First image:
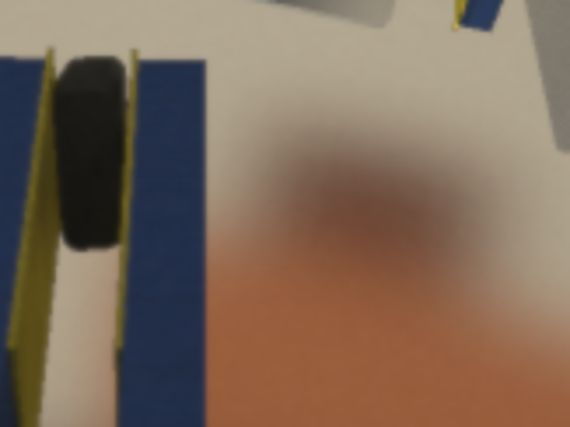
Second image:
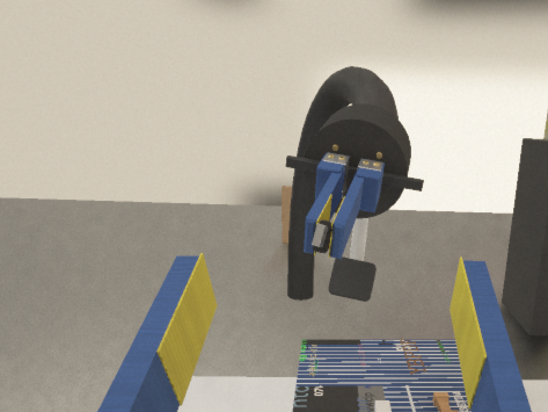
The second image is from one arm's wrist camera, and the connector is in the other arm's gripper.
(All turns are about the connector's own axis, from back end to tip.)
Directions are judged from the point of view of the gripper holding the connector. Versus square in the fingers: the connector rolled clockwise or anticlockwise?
Anticlockwise
